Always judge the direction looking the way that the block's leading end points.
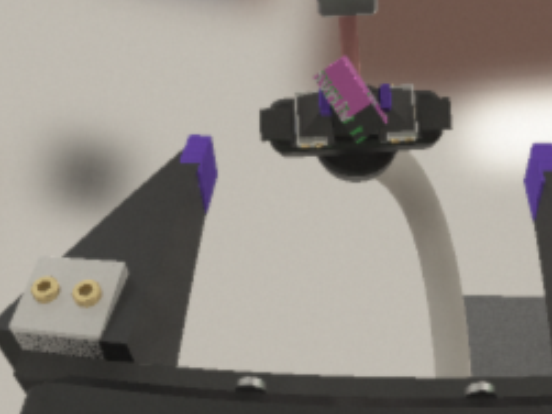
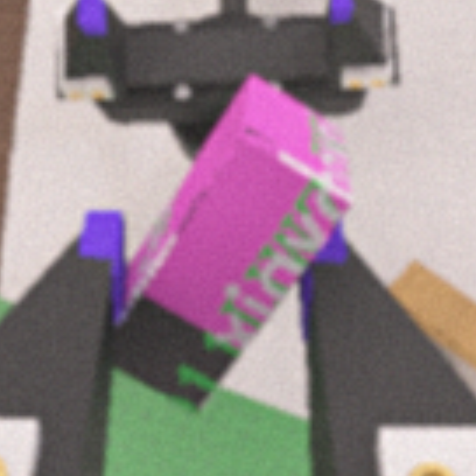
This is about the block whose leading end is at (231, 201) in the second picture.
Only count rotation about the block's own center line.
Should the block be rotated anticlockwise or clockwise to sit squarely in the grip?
Anticlockwise
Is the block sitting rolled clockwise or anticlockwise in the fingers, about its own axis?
Clockwise
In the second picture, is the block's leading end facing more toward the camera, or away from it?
Away
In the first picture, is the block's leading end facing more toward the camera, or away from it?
Toward
